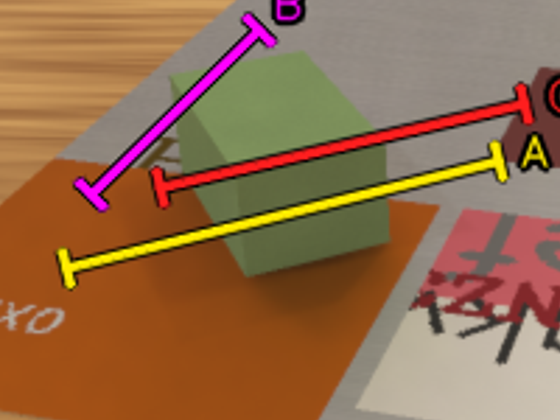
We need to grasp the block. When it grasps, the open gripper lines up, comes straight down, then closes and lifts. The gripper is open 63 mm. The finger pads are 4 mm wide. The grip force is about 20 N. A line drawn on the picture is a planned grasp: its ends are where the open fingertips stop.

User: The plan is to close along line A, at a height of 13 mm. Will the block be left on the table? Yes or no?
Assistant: Yes
